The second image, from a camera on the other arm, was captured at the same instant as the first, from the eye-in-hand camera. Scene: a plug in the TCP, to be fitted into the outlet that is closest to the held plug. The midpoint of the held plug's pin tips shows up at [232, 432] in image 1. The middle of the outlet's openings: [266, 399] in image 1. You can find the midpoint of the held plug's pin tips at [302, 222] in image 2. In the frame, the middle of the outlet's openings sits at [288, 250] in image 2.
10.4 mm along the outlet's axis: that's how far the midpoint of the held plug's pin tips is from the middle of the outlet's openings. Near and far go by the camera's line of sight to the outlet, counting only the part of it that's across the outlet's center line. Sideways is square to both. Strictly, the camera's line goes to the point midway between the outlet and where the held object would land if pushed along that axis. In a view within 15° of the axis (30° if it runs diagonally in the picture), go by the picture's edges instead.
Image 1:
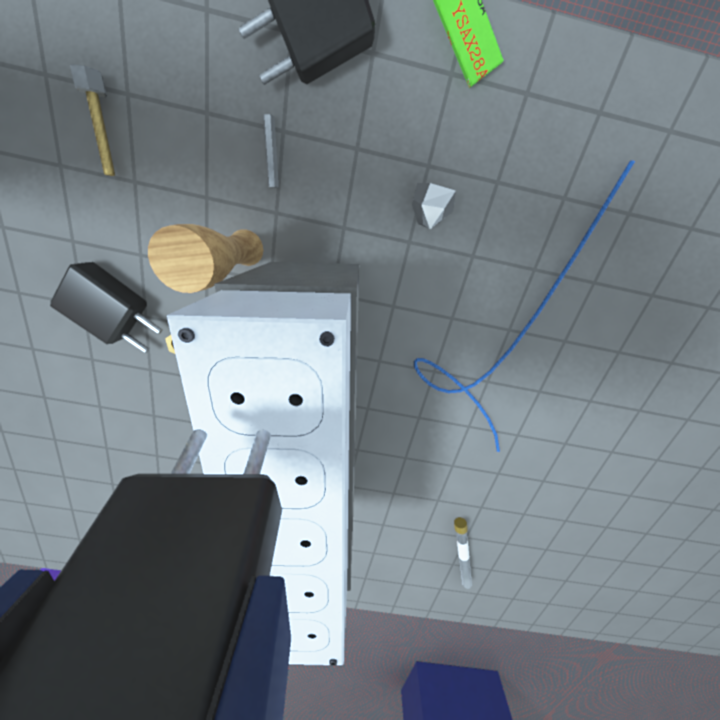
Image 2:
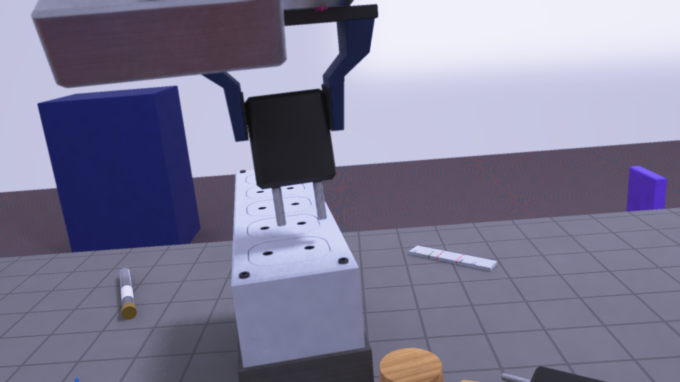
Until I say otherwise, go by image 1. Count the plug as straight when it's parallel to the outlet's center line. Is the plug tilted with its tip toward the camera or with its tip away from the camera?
It's tilted 11.3° with its tip toward the camera.

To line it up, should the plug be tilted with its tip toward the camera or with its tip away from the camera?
Tilt it 11.3° with its tip away from the camera.
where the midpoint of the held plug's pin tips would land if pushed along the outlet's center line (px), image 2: [304, 243]
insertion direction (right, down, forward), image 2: [0.08, 0.96, 0.28]
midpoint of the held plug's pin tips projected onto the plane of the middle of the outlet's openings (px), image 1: [244, 413]
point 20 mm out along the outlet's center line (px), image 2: [284, 209]
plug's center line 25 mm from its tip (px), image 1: [198, 516]
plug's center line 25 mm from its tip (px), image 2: [294, 169]
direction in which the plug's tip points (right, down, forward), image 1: [-0.01, -0.61, 0.79]

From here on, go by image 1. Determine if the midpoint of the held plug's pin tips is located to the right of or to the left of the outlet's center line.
left

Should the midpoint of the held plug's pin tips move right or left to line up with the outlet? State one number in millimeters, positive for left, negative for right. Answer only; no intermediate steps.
-3.7

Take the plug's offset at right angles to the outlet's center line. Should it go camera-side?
Yes.

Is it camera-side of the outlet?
No.
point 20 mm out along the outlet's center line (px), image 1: [245, 438]

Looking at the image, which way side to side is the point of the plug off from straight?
Left

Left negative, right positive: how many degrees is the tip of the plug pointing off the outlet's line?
-8.3°

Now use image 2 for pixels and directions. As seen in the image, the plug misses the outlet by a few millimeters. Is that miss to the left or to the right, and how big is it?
To the right, 7.6 mm
